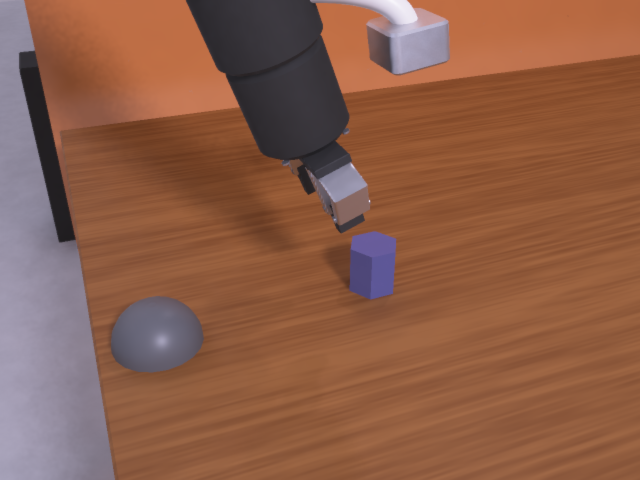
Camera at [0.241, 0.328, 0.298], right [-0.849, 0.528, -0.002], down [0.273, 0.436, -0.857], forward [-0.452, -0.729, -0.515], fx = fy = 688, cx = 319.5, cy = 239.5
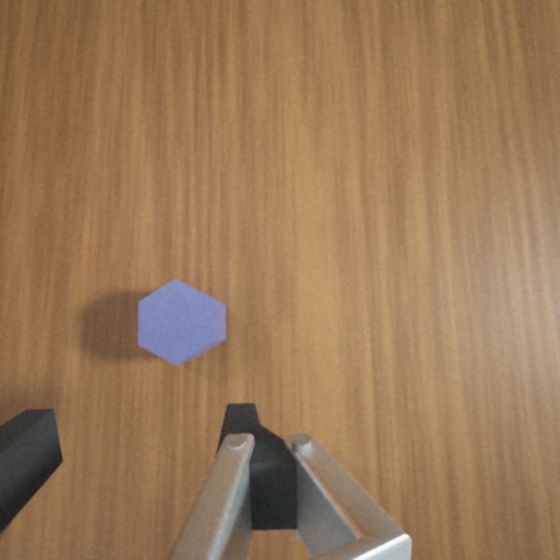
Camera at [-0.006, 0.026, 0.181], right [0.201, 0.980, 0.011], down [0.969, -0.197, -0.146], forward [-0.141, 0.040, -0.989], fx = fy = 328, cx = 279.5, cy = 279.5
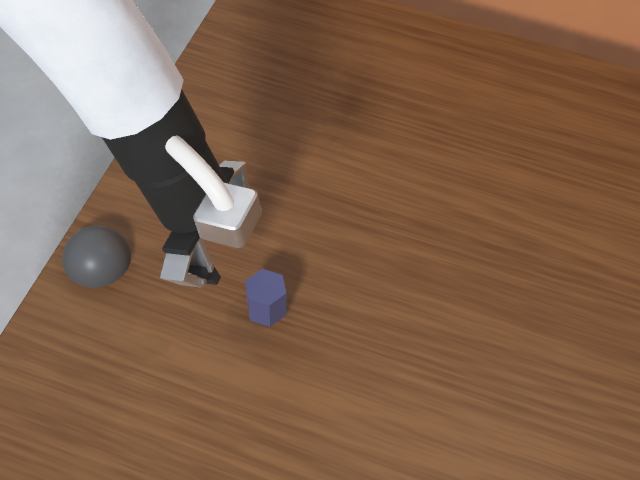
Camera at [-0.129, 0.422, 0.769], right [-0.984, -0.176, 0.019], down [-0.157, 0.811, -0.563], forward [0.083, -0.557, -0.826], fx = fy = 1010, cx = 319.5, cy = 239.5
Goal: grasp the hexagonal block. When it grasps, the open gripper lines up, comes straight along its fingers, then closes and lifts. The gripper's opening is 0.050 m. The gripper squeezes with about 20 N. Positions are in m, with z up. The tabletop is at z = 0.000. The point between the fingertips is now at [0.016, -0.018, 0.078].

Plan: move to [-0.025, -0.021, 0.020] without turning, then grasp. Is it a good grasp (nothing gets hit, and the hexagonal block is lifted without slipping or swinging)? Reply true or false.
true

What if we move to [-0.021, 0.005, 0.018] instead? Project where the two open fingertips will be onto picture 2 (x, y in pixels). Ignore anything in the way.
[177, 309] and [278, 306]

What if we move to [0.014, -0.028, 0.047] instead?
[83, 411] and [213, 407]

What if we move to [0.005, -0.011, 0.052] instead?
[119, 379] and [251, 375]

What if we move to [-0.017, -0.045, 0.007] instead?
[88, 338] and [185, 335]

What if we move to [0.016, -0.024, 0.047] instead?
[95, 413] and [225, 410]

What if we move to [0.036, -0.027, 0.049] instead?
[93, 471] and [227, 467]

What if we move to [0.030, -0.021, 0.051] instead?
[102, 455] and [237, 451]
